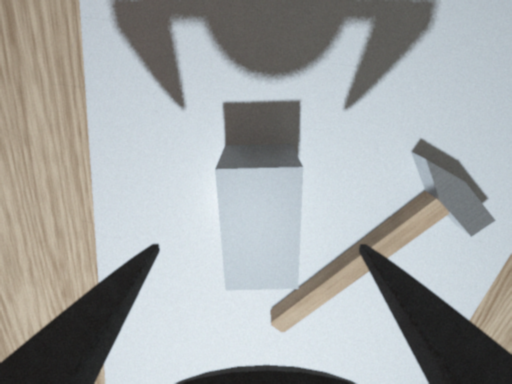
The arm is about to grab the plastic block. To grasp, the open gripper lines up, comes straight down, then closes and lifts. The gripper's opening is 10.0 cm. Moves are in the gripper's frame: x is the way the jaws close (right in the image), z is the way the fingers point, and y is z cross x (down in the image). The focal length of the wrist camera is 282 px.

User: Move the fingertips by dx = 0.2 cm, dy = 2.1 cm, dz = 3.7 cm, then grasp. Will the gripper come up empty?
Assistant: Yes.
